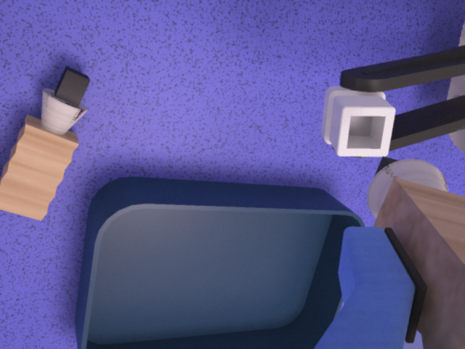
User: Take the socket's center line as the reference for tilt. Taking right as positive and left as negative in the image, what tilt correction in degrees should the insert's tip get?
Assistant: -3°
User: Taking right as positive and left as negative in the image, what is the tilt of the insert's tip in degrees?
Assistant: 3°
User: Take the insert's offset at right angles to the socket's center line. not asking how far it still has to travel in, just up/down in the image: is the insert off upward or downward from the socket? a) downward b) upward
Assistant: a
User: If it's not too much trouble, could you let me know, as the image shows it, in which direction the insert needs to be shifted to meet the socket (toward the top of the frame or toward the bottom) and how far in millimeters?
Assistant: Toward the top of the frame, 3.2 mm
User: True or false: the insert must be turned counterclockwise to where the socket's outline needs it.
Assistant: True
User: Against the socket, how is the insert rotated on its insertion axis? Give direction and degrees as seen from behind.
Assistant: Clockwise 14°
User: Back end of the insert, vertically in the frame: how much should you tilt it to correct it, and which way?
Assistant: 4°, down
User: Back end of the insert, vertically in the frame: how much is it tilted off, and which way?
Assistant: 4°, up
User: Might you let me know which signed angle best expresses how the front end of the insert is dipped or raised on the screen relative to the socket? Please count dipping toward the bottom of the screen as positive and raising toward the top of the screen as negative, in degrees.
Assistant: +4°
